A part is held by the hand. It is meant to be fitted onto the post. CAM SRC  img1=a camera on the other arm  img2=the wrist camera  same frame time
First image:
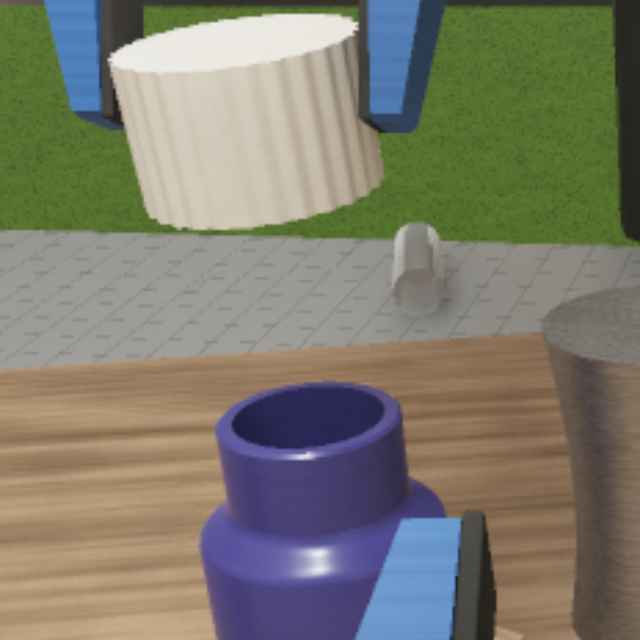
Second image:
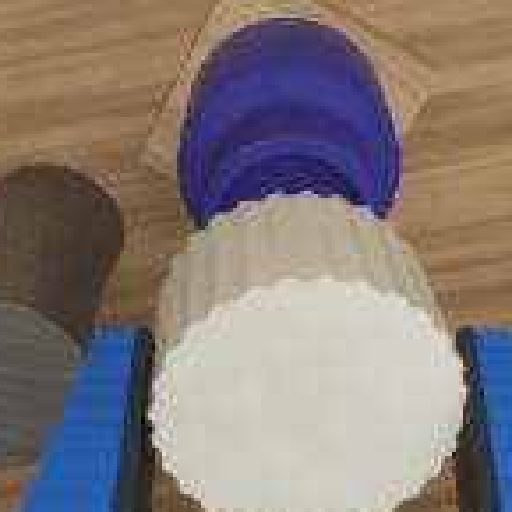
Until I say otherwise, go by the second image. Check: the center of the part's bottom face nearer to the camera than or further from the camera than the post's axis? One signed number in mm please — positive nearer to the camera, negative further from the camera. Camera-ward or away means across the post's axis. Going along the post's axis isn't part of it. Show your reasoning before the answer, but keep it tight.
The second image: leading end at (294,317), post at (291,223)
The first image: leading end at (266,190), post at (308,416)
Let g be the gap along the axis, d the offset away from the second image's camera, and s the offset to the right in the second image
s ≈ -0.2 mm
In the second image it looks 13.4 mm out along the axis: 0.46 g + 0.89 d = 13.4
In the first image it looks 37.2 mm out along the axis: 0.92 g + 0.38 d + 0.1 s = 37.2
Solving: g = 43.5 mm, d = -7.4 mm
Answer: 7.4
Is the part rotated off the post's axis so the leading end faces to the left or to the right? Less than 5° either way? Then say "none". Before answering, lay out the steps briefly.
Leading end at (294,317)
20 mm back along its center line: (307,399)
If it were straight, that would be at (298,404)
The difference has a component of 9.6 px to the right
At about 8.02 px/mm, that's 9.6 / 8.02 = 1.2 mm
Its tail end leans asin(1.2 / 20) = 3° that way, so its leading end points to the left
Answer: none
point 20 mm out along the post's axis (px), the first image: (294,311)
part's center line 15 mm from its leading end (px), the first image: (247,97)
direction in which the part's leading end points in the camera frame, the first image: [0.09, 0.86, 0.50]
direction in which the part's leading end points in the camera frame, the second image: [-0.08, -0.53, 0.84]
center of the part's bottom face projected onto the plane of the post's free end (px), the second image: (289,187)
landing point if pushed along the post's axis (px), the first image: (301,432)
